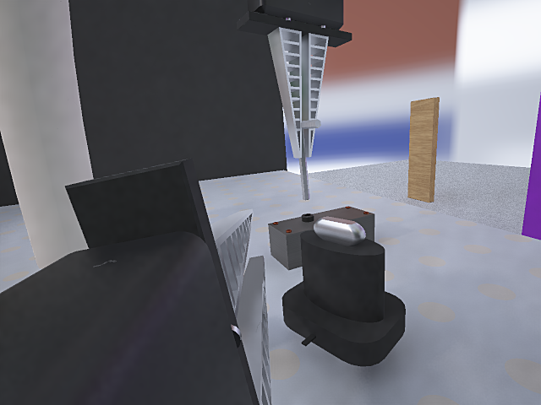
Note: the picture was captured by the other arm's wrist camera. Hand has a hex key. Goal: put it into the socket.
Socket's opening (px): x=307, y=215
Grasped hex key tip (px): x=306, y=199
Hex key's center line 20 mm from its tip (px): x=304, y=178
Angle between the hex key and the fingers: 7 deg
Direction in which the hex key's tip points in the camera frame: [0.13, 0.95, 0.29]

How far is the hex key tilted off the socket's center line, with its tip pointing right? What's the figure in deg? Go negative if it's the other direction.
+2

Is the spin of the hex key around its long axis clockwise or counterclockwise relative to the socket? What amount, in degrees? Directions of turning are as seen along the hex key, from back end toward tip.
Unclear from this view: probably between 19 deg clockwise and 44 deg counterclockwise. A closer look or another angle would help.

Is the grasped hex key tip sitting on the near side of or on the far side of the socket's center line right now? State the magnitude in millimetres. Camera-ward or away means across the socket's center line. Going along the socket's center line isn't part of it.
Hard to tell from this view: probably between 8.0 mm to the near side and 6.0 mm to the far side. I'd look again from closer, or from another side.
